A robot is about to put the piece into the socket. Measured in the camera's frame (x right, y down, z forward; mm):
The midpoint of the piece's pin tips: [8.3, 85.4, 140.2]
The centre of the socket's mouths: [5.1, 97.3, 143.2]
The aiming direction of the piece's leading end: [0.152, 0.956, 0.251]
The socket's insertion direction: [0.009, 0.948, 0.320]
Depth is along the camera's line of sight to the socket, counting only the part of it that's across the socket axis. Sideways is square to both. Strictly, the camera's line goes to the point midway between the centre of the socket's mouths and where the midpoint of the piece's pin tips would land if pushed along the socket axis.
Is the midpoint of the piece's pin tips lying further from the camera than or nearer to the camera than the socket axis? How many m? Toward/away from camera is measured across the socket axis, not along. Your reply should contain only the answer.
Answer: further, 0.0011 m

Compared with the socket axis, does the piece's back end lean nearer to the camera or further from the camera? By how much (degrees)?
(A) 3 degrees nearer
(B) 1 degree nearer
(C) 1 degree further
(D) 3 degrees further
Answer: D

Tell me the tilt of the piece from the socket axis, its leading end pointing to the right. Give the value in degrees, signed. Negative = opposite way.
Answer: 8

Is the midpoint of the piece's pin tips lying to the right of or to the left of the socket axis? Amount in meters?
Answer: right, 0.0032 m
